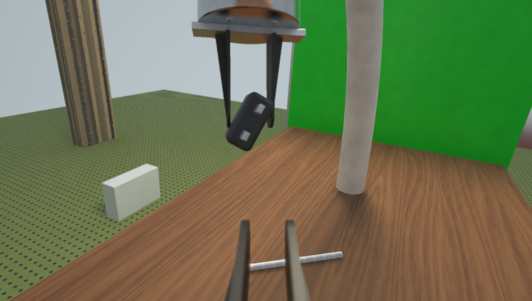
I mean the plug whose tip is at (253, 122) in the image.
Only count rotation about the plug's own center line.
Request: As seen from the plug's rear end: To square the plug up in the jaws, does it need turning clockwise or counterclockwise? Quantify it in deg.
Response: Clockwise, 28.6°

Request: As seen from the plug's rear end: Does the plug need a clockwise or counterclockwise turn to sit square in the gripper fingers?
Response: Clockwise

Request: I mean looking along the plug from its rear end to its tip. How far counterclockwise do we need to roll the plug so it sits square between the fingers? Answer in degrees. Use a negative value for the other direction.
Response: -28.6
